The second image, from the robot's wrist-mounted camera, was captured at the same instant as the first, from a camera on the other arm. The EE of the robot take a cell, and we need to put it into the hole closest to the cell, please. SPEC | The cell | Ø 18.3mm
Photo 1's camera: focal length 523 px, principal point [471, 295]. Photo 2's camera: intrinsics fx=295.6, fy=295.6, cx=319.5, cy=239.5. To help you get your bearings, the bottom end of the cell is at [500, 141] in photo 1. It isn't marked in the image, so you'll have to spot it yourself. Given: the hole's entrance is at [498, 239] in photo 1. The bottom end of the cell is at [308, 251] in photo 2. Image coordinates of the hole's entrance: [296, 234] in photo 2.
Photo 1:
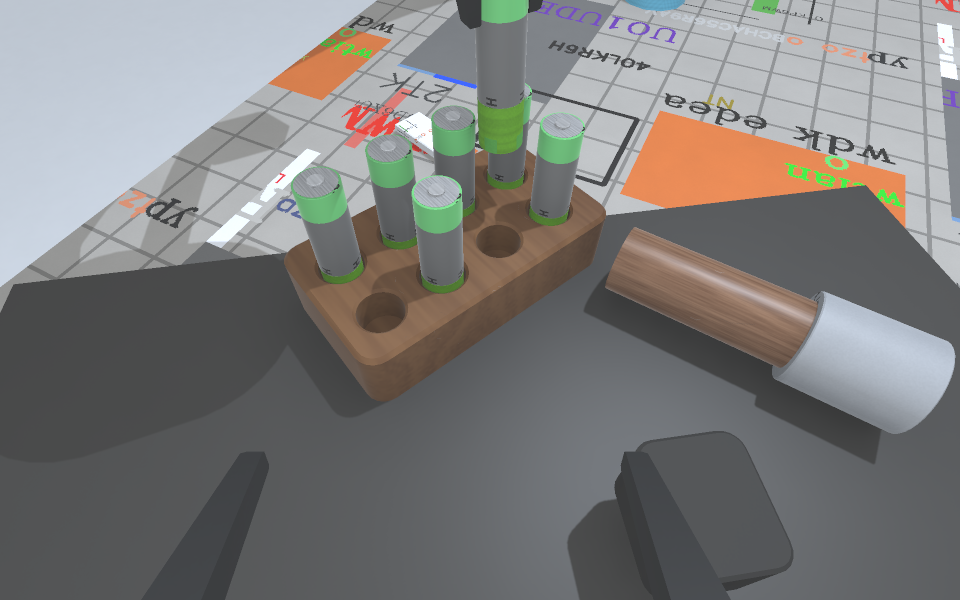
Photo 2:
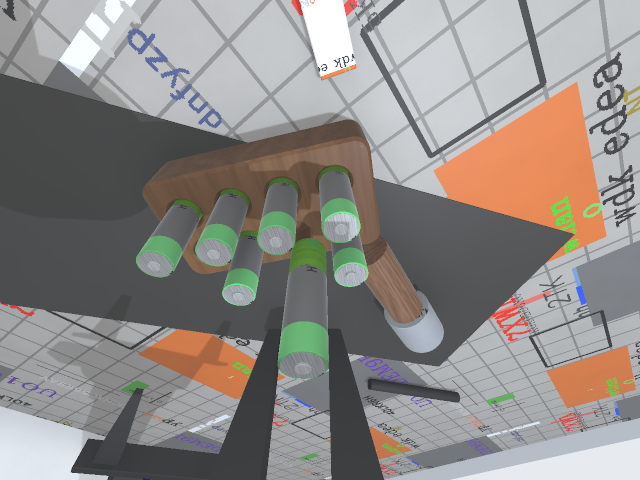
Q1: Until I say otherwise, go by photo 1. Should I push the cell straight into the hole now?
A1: Not yet. Swing the cell's tail end 2.4 deg right, pivoting on its tip. Shift the cell 0.1 cm right and 1.9 cm towards the camera. Then push it straight in.
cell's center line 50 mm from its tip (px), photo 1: [501, 18]
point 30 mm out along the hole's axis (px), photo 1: [501, 188]
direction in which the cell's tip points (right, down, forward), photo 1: [0.04, 0.61, 0.79]
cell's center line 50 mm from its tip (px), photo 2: [304, 330]
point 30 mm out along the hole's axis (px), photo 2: [294, 265]
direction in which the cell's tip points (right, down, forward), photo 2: [0.00, -0.59, 0.81]
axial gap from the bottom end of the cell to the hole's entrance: 3.9 cm
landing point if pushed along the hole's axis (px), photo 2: [308, 212]
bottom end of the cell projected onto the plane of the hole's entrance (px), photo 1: [497, 209]
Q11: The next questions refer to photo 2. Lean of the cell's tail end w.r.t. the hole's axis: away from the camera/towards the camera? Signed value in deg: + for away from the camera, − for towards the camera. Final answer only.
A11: -1.4
